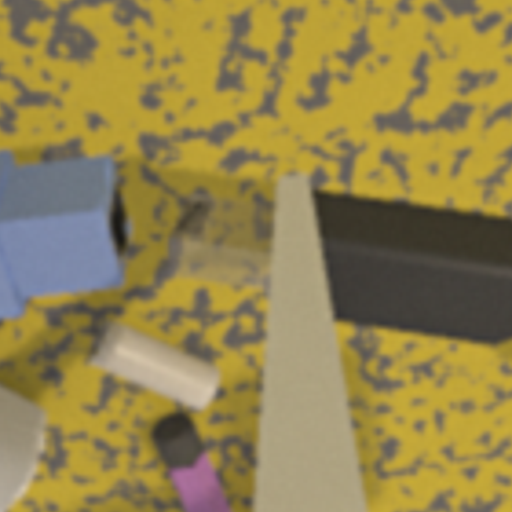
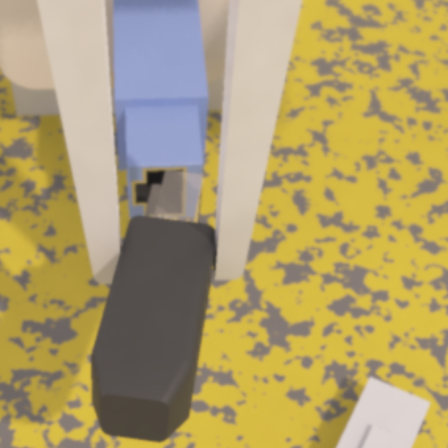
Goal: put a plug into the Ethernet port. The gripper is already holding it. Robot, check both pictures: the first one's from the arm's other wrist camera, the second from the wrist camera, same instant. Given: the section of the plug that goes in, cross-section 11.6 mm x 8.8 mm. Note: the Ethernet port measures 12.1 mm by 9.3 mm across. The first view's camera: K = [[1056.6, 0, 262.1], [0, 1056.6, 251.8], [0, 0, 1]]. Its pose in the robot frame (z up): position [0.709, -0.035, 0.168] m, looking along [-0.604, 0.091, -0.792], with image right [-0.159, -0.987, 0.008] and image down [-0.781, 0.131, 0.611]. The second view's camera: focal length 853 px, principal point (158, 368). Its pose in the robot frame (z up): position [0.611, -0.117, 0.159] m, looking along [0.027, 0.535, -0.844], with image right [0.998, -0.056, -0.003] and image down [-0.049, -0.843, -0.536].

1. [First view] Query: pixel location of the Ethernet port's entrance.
(117, 219)
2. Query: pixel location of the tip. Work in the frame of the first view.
(178, 232)
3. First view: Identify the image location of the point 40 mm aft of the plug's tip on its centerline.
(456, 274)
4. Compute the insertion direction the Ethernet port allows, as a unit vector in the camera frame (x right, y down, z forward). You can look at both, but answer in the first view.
[-0.99, 0.12, 0.08]
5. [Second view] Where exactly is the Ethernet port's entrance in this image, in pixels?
(164, 192)
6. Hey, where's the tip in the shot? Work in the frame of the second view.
(182, 198)
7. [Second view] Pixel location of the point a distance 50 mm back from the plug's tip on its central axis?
(137, 406)
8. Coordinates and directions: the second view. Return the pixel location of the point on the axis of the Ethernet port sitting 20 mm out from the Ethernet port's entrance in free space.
(169, 272)
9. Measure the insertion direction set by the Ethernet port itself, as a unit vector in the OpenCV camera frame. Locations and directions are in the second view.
[-0.04, -0.84, 0.54]
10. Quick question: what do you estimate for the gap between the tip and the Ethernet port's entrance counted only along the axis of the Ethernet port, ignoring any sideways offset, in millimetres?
10.5 mm
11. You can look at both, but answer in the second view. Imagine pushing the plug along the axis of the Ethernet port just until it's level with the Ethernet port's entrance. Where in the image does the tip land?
(179, 156)
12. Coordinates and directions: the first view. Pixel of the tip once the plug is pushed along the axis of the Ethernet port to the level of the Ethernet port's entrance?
(107, 241)
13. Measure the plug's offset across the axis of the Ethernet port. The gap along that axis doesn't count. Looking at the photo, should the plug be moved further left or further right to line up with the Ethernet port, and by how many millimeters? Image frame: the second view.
Further left, 3.3 mm
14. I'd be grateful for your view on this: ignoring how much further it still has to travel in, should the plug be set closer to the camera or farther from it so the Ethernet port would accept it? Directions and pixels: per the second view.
farther
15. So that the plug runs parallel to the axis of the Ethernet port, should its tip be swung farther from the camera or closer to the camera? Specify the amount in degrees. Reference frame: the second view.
Closer, 12 degrees
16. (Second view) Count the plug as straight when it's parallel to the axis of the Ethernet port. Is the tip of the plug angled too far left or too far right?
Too far right
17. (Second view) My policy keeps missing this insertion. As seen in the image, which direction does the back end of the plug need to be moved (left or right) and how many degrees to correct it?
Right, 10 degrees
